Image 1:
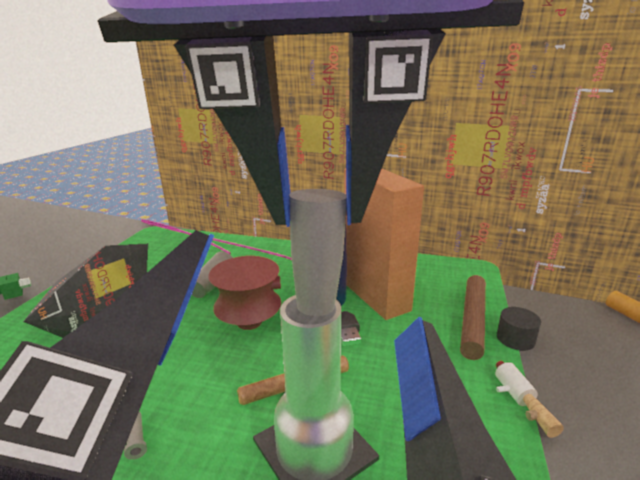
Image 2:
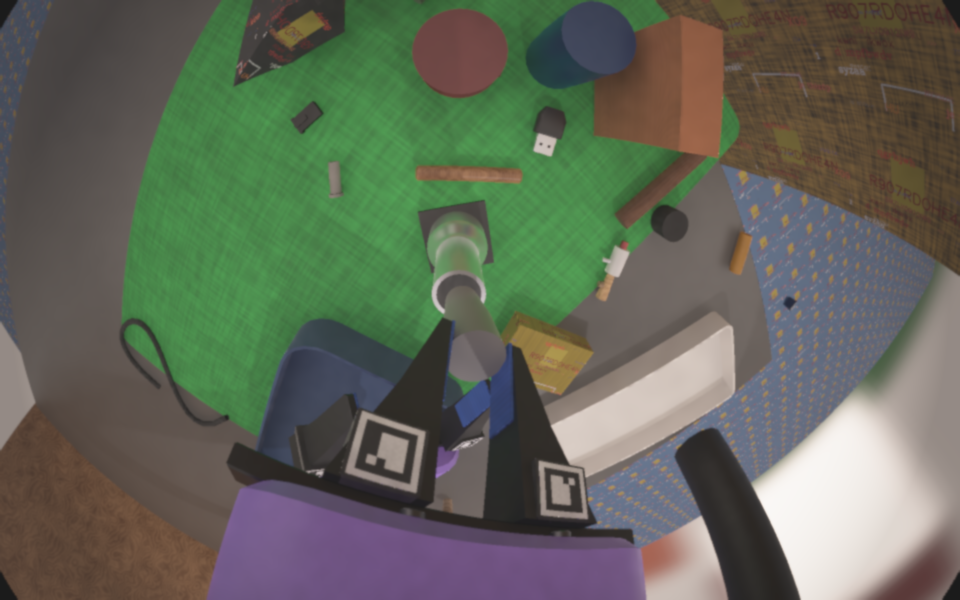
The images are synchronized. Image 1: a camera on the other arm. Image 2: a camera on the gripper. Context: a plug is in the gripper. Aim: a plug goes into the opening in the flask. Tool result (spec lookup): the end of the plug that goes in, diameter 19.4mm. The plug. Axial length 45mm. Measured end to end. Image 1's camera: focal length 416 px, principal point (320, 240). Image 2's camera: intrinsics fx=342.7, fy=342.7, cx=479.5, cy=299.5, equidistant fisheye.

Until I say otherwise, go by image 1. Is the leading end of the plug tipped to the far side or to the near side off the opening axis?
near side
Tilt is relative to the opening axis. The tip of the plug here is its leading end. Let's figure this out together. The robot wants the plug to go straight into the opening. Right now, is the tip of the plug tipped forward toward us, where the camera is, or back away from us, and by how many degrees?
Forward toward us, 6 degrees.
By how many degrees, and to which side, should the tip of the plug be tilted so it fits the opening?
2° to the right
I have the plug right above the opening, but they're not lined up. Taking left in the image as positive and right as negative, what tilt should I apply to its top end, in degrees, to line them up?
2°
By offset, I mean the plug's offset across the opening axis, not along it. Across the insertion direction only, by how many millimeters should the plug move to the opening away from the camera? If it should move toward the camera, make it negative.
+1 mm
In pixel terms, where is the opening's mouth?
(310, 309)
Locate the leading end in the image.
(315, 306)
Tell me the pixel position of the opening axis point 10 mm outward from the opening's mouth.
(310, 287)
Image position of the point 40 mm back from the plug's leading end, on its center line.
(318, 207)
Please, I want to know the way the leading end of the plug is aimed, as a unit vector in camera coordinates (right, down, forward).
[-0.02, 0.94, 0.33]
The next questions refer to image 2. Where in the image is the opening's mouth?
(458, 294)
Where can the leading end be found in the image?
(461, 301)
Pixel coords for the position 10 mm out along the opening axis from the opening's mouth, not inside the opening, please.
(459, 306)
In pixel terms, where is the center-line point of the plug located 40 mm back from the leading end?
(474, 349)
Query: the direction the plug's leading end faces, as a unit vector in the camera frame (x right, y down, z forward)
[-0.15, -0.42, 0.90]
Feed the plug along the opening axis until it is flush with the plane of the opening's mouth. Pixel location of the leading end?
(461, 298)
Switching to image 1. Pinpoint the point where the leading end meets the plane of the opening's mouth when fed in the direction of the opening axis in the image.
(315, 310)
